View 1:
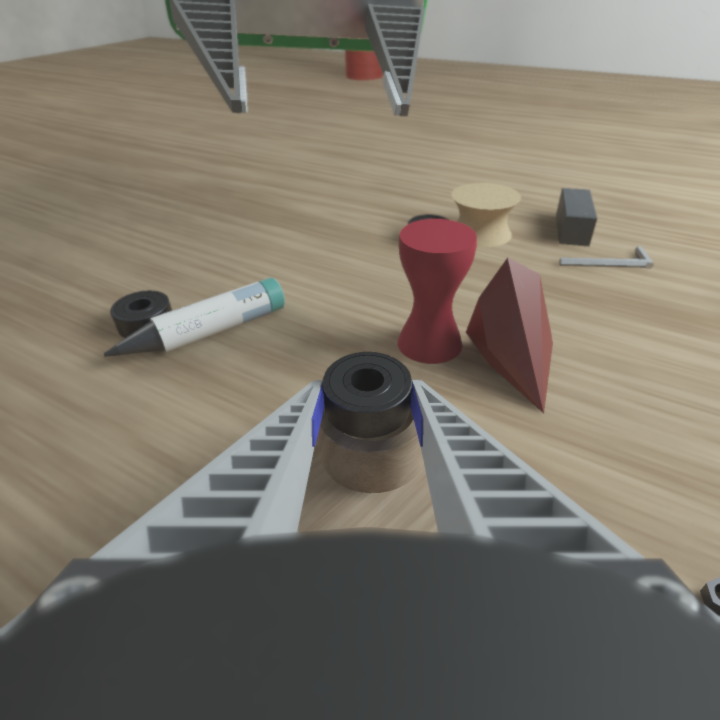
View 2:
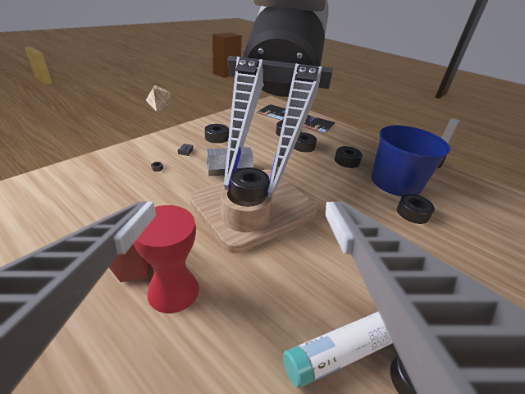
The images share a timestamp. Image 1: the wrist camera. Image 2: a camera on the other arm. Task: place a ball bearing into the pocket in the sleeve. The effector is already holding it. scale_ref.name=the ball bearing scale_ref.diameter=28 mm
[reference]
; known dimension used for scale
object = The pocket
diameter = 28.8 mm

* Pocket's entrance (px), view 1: (372, 408)
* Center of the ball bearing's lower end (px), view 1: (367, 405)
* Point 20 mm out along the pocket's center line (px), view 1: (371, 361)
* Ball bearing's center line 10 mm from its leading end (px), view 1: (367, 382)
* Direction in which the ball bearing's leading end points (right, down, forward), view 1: [0.01, 0.76, 0.65]
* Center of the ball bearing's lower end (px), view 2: (249, 190)
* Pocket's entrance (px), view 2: (246, 194)
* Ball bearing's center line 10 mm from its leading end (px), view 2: (250, 179)
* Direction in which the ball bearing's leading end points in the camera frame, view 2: [-0.08, 0.81, 0.59]
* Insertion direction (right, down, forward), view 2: [-0.08, 0.79, 0.60]
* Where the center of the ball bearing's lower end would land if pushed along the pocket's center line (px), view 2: (249, 193)
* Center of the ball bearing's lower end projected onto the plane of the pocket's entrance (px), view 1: (367, 411)
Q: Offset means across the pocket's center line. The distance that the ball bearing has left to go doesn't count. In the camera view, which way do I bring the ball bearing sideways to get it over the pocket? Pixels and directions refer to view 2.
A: To the left
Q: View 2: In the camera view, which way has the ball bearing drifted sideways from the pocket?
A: To the right
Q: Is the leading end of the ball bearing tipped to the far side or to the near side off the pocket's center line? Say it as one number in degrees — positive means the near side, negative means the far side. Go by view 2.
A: 1
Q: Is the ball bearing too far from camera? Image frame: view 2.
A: Yes
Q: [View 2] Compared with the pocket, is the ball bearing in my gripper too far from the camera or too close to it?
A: It's too far from the camera.
